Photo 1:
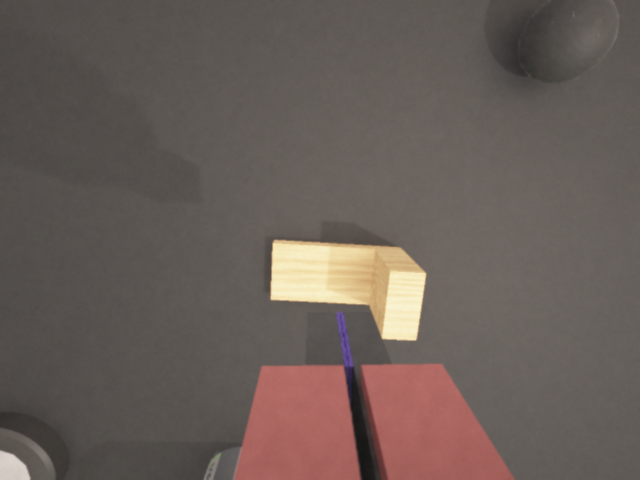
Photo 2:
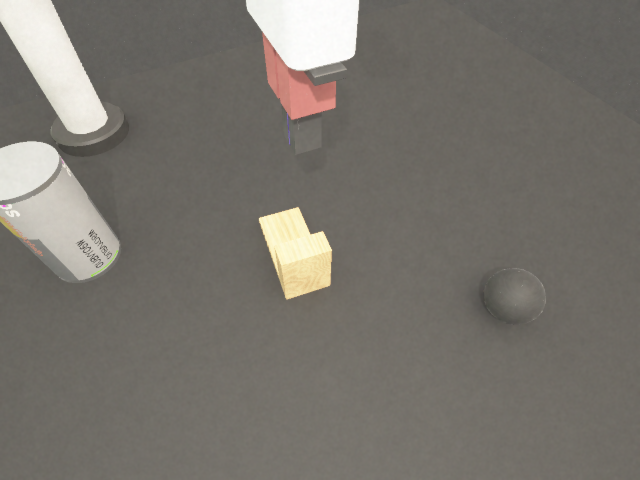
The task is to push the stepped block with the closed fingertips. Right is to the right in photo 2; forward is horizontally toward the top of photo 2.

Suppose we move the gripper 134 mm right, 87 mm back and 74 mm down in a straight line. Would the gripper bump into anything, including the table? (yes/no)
no
